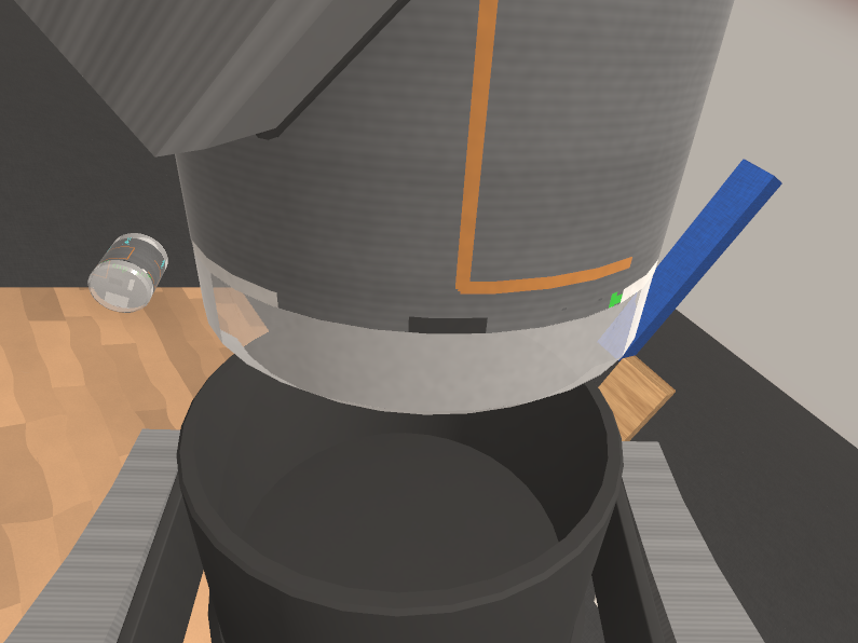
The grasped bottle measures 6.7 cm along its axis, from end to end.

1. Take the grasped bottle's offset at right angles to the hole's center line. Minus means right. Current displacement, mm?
-1.5 mm
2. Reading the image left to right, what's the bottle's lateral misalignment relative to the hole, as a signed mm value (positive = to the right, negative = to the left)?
+1.5 mm
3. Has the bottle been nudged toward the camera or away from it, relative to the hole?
Toward it
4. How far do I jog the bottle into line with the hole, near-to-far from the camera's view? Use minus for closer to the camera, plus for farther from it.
+1.8 mm
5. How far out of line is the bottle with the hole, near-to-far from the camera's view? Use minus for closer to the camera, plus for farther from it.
-1.8 mm
